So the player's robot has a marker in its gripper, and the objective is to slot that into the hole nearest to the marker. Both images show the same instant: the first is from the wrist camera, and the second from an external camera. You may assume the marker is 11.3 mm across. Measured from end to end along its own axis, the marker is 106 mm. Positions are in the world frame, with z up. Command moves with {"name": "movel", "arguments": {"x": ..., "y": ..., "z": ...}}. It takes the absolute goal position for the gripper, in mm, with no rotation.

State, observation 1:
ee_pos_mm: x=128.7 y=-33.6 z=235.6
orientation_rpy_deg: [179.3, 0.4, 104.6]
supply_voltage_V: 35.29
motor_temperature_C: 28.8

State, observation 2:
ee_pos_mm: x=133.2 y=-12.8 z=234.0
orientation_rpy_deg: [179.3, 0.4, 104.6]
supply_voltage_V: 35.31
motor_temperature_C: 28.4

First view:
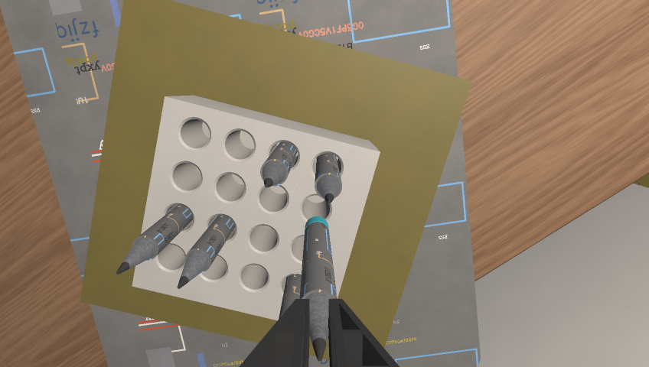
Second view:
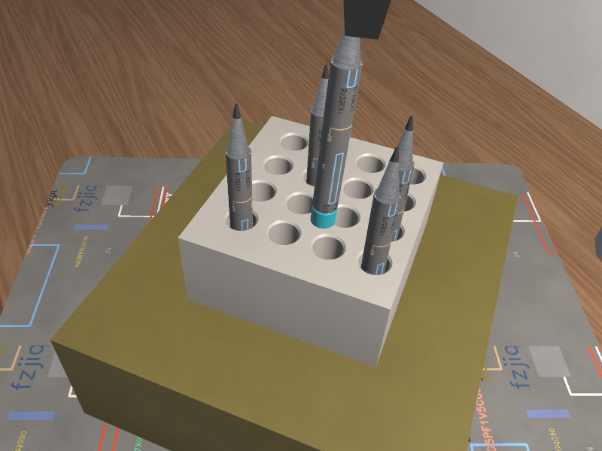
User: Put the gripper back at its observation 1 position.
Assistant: {"name": "movel", "arguments": {"x": 128.7, "y": -33.6, "z": 235.6}}
